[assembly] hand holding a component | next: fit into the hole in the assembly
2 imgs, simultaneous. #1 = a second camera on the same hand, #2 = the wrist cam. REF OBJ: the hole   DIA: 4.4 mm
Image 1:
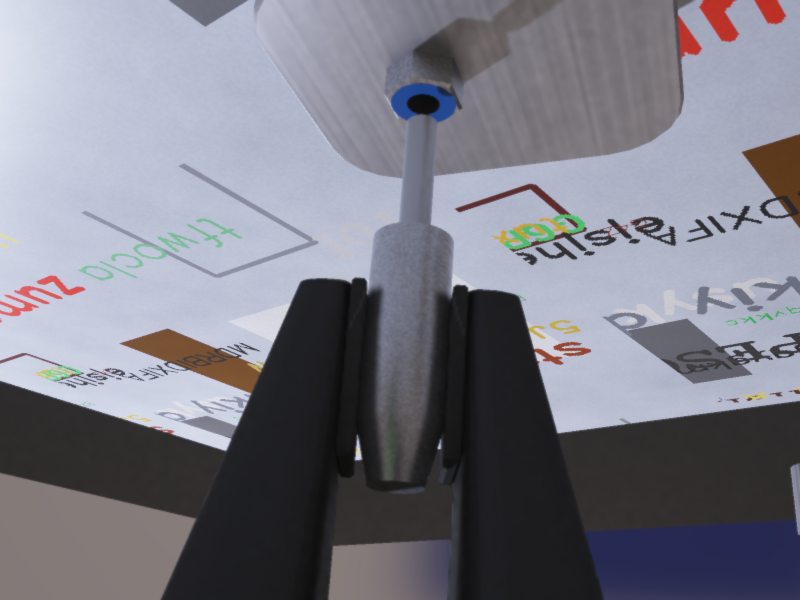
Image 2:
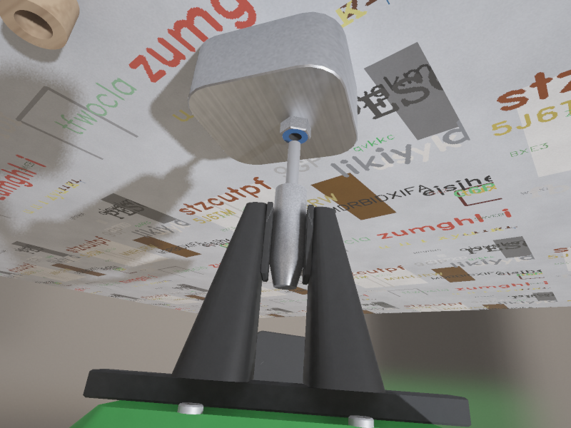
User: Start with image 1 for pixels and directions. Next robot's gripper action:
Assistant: It's lined up and straight, so slide it straight in.
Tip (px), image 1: (422, 120)
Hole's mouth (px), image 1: (423, 104)
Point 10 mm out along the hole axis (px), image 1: (418, 168)
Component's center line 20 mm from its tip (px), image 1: (412, 256)
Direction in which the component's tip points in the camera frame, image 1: [0.07, -0.91, 0.41]
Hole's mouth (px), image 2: (295, 136)
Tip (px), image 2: (294, 142)
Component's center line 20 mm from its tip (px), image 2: (291, 196)
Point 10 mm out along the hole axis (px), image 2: (293, 162)
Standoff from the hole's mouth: 2 mm
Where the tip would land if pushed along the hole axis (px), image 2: (295, 136)
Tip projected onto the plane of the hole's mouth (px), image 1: (423, 104)
